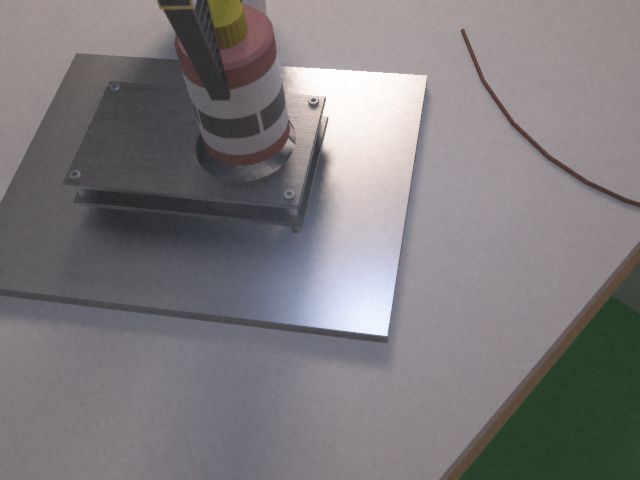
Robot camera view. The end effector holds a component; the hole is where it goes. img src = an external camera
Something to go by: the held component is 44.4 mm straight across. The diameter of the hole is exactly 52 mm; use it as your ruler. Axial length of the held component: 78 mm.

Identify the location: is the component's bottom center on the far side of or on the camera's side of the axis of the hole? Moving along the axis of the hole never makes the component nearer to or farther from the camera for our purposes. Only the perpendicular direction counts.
Far side

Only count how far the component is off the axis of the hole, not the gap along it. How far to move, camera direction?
2.8 mm toward the camera.

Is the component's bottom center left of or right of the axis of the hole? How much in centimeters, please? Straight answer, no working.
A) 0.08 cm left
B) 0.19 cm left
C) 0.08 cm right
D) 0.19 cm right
D
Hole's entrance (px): (245, 142)
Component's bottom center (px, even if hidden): (247, 134)
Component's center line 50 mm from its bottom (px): (229, 60)
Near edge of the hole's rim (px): (254, 179)
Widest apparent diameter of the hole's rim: 102 px
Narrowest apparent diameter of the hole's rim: 75 px
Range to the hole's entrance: 40.6 cm
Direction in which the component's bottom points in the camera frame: [0.08, 0.57, 0.82]
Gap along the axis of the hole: 0.18 cm
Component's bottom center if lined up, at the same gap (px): (244, 139)
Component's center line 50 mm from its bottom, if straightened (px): (229, 61)
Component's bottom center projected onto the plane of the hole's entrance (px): (248, 137)
